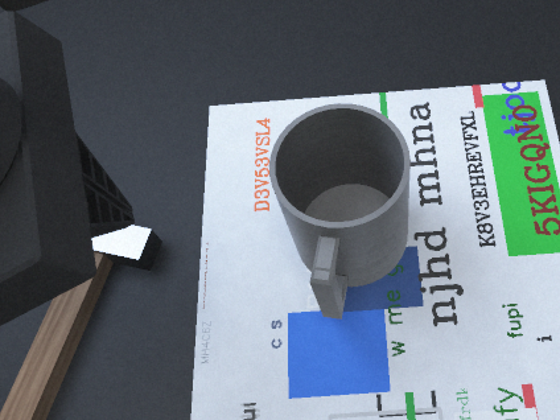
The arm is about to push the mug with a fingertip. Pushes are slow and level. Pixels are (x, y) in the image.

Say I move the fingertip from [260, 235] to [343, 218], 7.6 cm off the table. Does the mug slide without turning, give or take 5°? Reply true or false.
false
